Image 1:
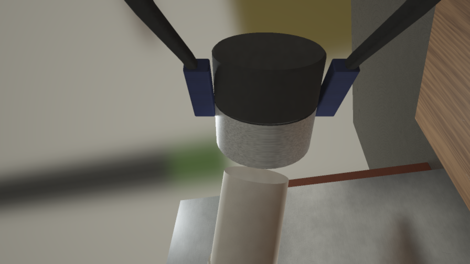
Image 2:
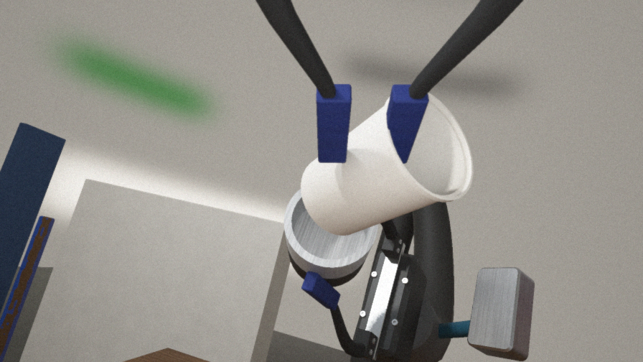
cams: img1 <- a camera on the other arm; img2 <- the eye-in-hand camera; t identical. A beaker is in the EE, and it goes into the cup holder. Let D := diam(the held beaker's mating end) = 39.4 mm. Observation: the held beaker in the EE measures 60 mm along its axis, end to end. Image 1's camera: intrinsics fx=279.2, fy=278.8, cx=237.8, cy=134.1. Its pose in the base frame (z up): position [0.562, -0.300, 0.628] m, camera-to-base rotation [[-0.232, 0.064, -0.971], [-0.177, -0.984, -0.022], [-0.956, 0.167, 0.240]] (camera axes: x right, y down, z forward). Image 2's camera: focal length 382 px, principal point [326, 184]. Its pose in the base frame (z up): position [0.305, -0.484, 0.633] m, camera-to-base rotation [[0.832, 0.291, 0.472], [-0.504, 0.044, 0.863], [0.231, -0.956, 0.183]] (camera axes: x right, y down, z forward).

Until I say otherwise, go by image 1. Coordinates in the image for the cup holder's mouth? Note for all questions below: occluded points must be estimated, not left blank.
[262, 137]
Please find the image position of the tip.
[256, 174]
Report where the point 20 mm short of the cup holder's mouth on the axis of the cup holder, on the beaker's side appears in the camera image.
[261, 164]
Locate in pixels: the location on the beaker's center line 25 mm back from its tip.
[250, 213]
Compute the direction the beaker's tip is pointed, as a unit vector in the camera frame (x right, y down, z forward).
[0.14, -0.99, -0.09]
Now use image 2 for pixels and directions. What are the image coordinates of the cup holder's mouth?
[331, 220]
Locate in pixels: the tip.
[336, 195]
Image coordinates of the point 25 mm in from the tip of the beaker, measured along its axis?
[370, 176]
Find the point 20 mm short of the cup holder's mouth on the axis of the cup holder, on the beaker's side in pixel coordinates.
[333, 205]
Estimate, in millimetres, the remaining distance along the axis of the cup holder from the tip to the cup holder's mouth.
28 mm
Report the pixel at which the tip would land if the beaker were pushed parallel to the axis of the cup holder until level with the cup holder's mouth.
[333, 216]
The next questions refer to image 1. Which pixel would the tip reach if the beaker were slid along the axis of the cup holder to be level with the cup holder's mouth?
[258, 137]
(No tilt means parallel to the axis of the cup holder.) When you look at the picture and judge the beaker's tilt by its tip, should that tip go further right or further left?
The tip should go further left.
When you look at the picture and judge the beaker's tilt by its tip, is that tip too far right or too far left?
The tip is too far right.
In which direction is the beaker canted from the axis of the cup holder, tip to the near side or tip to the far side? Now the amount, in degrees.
Far side, 31°
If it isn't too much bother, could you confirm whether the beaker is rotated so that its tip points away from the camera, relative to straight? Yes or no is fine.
Yes
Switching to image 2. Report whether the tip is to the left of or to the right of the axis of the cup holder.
Right
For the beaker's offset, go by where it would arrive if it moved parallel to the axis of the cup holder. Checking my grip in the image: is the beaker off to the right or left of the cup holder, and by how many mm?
Right, 1 mm
